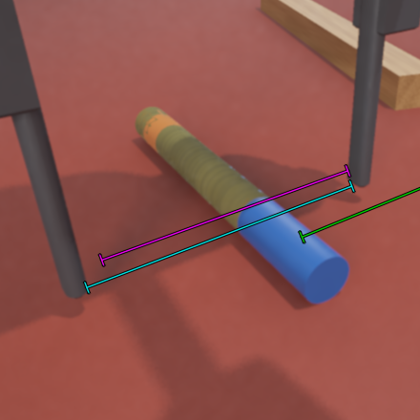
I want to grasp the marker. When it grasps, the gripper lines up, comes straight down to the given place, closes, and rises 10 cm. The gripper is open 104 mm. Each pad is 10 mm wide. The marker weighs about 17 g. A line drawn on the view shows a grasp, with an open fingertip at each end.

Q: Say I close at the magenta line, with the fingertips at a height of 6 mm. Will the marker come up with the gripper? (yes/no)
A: yes
